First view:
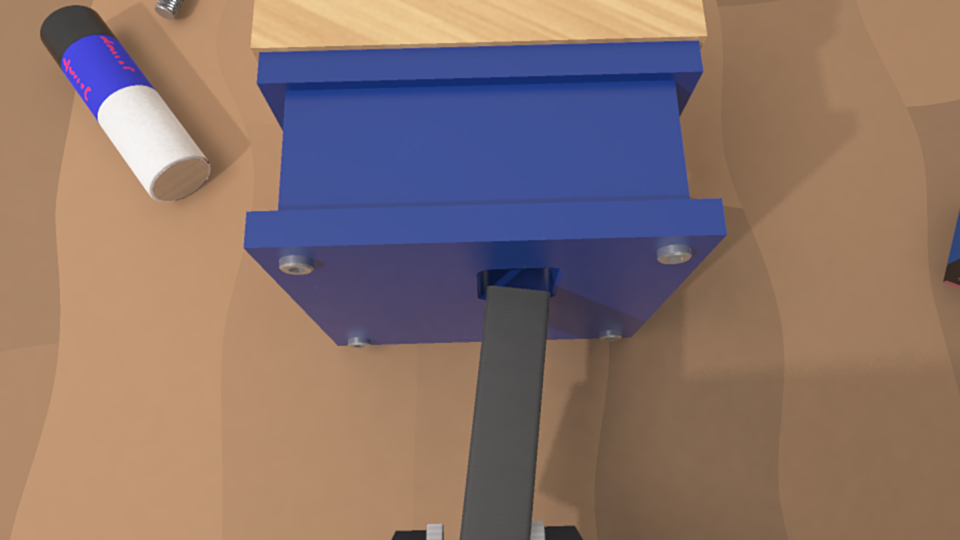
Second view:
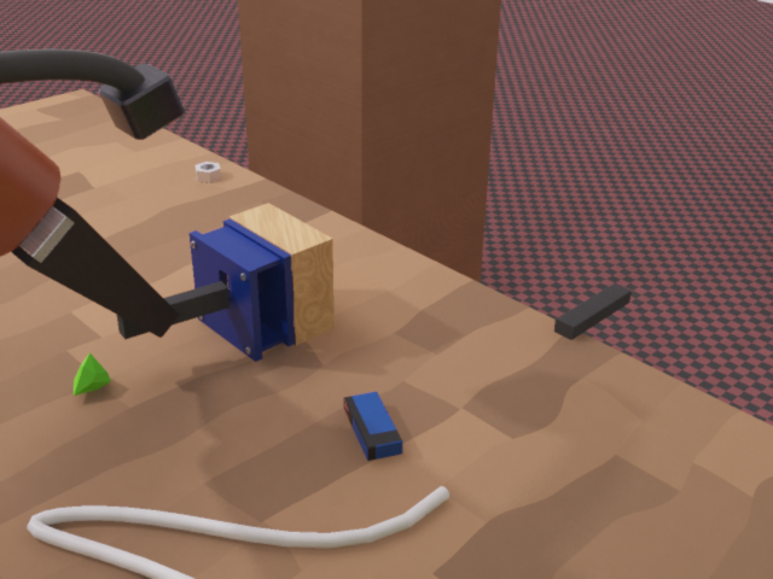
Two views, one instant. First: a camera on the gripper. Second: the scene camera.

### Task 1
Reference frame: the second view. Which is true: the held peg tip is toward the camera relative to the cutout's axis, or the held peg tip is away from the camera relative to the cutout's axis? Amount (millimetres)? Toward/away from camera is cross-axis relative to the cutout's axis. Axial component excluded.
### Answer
Away, 3 mm

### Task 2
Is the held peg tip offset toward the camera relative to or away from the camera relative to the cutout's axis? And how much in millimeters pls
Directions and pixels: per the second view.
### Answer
Away, 3 mm

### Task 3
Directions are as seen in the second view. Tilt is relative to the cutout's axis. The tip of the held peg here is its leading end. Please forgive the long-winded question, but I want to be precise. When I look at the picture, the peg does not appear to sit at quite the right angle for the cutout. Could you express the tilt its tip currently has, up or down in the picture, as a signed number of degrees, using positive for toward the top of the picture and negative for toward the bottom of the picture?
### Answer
-5°

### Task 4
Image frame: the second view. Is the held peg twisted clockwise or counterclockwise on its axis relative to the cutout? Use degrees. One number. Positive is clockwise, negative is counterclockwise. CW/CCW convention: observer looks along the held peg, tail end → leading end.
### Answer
0

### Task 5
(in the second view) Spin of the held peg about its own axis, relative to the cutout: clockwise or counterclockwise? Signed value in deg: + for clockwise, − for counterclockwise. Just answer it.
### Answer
0

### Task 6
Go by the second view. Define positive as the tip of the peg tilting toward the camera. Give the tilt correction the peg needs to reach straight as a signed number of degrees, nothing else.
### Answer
-6

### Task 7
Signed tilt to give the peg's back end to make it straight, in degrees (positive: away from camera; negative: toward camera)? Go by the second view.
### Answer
-6°
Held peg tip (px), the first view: [517, 301]
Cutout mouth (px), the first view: [518, 285]
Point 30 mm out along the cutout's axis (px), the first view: [527, 486]
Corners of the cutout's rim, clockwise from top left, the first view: [480, 270], [561, 268], [551, 297], [480, 299]
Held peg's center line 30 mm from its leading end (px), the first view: [498, 492]
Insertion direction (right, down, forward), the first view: [-0.03, -0.95, 0.31]
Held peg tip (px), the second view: [225, 294]
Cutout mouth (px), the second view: [225, 285]
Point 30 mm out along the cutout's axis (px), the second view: [181, 302]
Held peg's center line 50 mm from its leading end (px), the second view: [144, 318]
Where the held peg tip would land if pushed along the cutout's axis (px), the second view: [226, 293]
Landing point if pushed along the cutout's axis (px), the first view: [516, 295]
